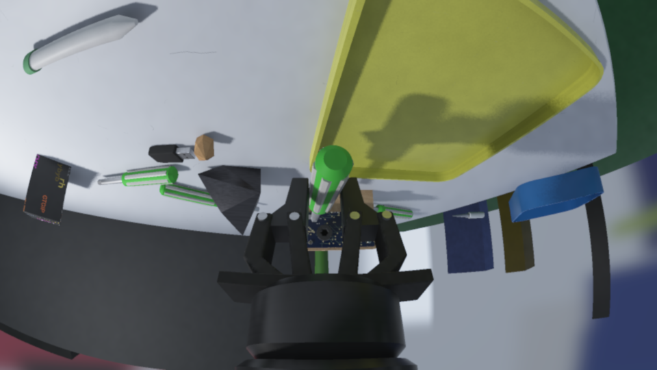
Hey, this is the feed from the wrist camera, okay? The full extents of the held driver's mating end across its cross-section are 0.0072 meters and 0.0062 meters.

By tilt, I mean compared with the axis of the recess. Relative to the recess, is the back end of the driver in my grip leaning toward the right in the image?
Yes
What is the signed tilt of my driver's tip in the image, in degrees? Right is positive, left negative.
-6°
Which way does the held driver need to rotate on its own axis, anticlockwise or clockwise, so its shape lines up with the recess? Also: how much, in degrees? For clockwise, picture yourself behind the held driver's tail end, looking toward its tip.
Unclear from this view: somewhere between 25° clockwise and 9° anticlockwise. A closer look or another angle would help.
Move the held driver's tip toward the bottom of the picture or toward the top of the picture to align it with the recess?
Down
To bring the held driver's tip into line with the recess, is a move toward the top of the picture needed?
No
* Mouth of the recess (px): (324, 232)
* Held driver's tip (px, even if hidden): (314, 218)
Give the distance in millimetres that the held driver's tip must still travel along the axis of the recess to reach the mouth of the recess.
Hard to tell from nearly end-on: roughly 12 to 39 mm. A side view would help.
